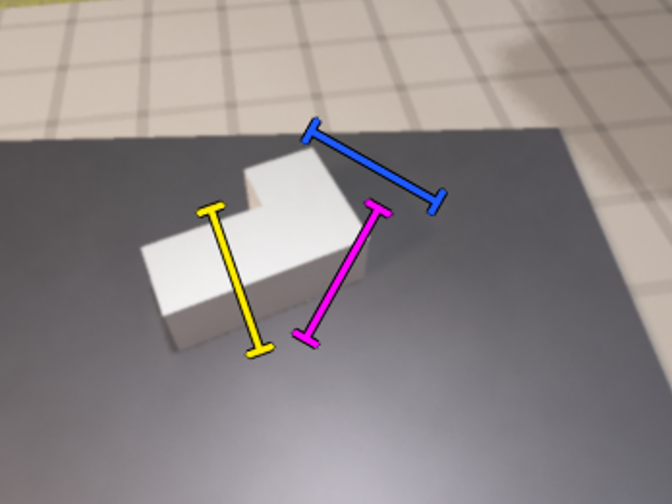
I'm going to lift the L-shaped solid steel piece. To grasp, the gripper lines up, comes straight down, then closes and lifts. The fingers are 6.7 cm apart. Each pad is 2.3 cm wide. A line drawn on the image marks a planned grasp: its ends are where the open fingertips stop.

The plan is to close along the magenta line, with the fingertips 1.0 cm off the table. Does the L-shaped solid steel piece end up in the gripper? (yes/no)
no
